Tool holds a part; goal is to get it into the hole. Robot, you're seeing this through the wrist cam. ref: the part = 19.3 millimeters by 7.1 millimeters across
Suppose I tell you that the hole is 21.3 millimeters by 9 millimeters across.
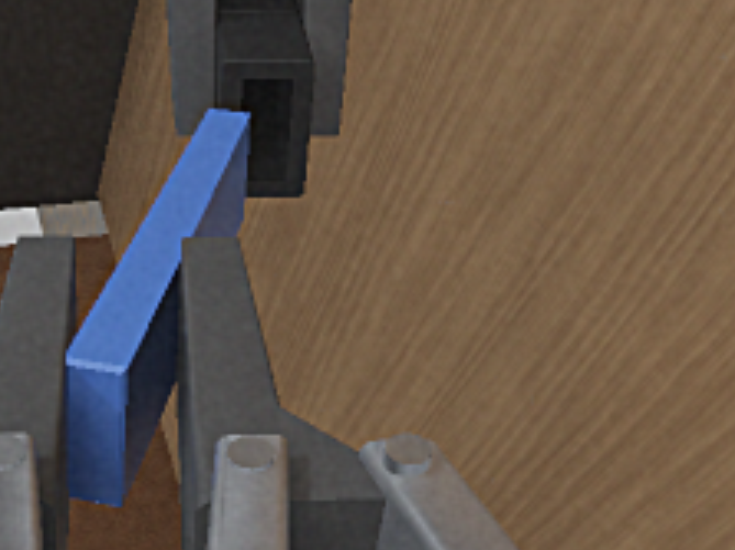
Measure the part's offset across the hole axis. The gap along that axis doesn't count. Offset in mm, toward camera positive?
2.1 mm
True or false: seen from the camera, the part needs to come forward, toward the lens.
False
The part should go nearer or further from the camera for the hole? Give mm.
Further, 2.1 mm.
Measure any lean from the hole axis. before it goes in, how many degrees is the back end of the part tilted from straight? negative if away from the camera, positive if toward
+12°
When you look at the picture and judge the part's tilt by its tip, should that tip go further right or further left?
The tip should go further left.
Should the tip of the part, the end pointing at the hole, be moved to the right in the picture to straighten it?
No
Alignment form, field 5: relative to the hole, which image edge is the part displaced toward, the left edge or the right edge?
Left edge
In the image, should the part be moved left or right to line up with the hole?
Right
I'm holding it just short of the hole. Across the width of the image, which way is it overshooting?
To the left.
